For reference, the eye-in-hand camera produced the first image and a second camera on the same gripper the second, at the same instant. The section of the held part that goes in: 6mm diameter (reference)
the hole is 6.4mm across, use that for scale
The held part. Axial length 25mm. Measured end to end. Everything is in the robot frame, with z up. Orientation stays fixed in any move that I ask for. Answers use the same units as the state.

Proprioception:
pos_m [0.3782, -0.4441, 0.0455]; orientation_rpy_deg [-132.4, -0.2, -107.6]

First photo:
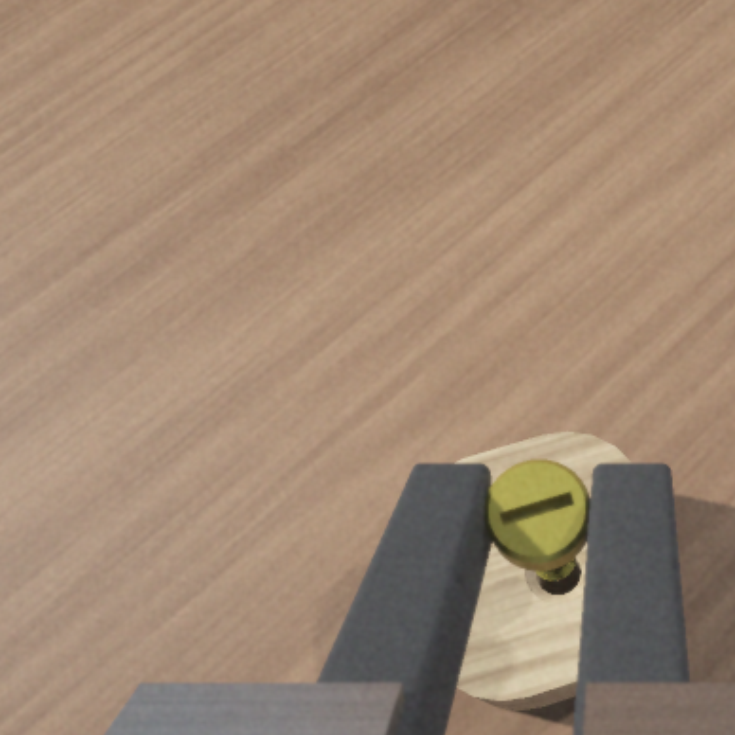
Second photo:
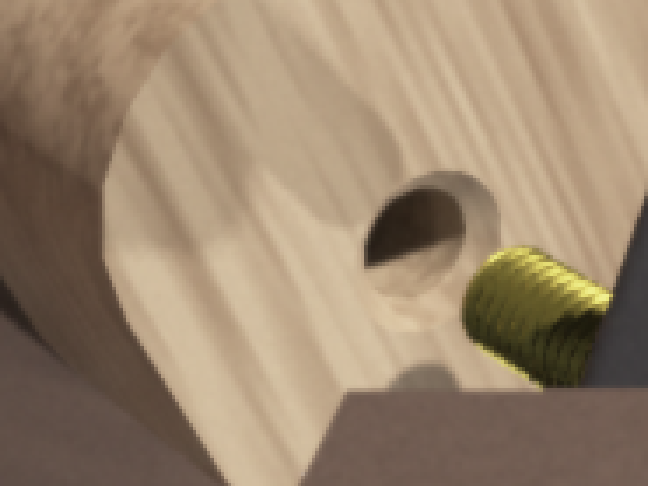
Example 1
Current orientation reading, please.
[-132.4, -0.2, -107.6]
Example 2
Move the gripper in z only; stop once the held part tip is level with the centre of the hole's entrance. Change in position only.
[0.0000, 0.0000, -0.0070]
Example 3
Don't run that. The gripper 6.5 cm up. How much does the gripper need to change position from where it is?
[0.0000, 0.0000, 0.0650]
